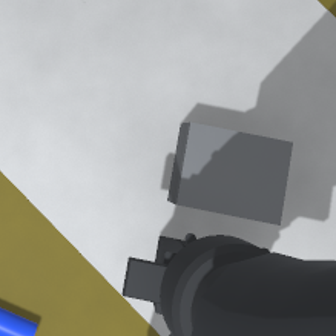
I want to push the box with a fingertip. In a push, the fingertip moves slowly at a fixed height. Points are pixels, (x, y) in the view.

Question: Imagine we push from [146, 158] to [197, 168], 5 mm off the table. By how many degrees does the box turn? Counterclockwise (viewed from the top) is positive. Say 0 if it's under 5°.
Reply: 0
